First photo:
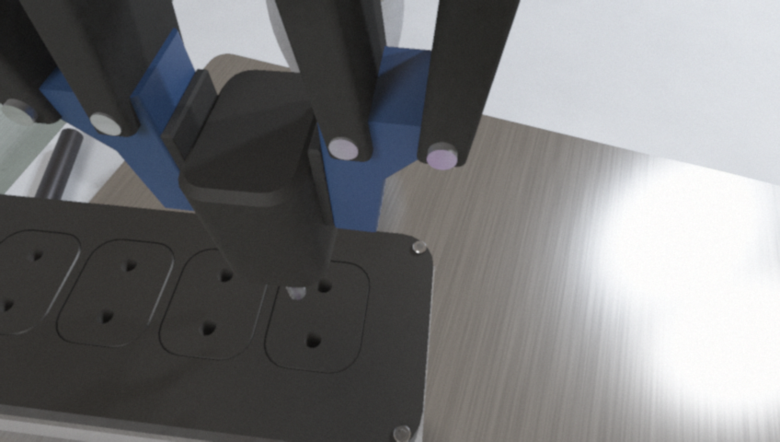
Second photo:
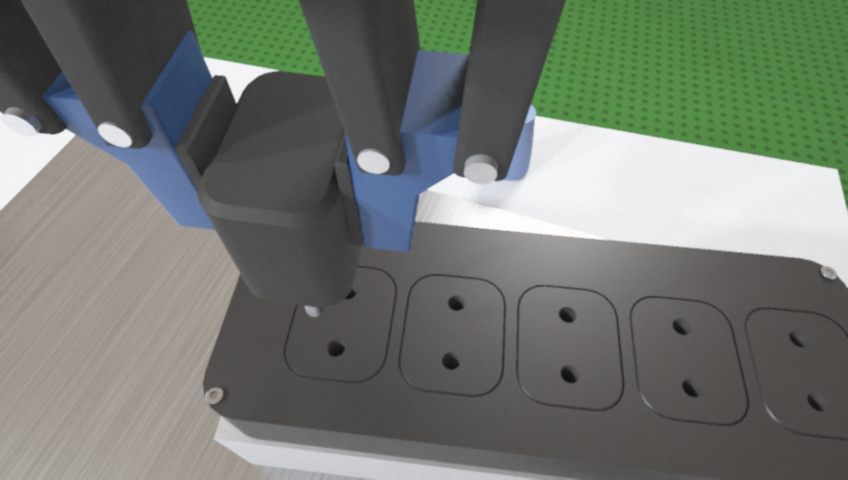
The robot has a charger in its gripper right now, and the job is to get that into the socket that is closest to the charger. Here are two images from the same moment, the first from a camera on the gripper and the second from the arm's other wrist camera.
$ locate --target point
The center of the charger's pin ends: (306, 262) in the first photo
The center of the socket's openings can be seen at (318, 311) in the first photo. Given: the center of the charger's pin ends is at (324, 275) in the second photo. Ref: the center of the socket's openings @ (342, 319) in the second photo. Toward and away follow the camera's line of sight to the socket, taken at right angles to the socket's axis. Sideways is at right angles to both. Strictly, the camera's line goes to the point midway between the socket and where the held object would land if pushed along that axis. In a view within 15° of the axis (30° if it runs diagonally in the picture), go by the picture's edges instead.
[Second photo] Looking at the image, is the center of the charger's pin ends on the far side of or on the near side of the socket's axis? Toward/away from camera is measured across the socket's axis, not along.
near side
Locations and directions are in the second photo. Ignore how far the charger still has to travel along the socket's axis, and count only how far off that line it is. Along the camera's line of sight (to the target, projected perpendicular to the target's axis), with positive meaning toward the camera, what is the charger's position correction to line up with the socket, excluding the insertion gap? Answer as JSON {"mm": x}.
{"mm": -2}
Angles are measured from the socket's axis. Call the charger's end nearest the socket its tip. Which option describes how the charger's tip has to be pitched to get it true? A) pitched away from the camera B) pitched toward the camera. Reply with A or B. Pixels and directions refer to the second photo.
B
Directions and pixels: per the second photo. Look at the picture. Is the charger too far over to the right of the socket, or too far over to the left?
left
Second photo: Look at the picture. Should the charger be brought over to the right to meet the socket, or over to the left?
right
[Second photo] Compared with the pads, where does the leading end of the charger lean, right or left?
left
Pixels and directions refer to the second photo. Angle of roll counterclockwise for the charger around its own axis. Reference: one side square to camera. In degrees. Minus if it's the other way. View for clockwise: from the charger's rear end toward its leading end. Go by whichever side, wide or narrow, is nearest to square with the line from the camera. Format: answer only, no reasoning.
-27
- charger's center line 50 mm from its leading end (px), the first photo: (260, 131)
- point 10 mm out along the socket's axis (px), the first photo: (314, 299)
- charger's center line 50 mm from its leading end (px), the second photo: (286, 142)
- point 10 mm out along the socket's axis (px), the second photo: (337, 304)
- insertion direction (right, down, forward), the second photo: [0.00, 0.55, 0.84]
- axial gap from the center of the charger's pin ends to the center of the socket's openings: 31 mm
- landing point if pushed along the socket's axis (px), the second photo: (340, 324)
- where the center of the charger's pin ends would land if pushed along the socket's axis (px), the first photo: (320, 306)
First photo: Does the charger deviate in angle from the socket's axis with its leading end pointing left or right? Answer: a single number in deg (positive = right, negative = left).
1
